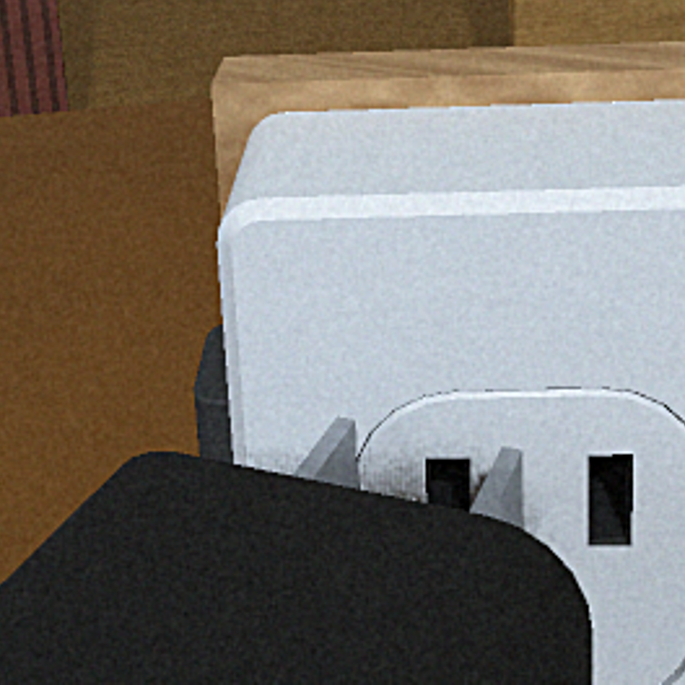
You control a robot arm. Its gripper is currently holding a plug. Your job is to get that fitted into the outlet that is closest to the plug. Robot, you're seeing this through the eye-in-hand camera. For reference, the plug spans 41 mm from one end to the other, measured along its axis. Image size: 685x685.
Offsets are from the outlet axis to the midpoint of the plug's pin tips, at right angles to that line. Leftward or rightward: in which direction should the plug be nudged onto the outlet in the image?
Rightward

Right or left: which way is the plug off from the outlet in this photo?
It's off to the left.

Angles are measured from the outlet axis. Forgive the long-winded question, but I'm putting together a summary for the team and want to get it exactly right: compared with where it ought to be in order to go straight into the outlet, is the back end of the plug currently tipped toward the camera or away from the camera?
Toward

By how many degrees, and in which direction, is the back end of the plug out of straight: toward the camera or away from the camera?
3°, toward the camera

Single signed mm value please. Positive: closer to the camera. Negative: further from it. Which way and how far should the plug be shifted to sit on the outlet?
-7.5

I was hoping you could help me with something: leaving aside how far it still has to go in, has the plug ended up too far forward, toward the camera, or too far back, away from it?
forward

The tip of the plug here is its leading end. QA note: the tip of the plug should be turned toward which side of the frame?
Left

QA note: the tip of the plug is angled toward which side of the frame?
Right
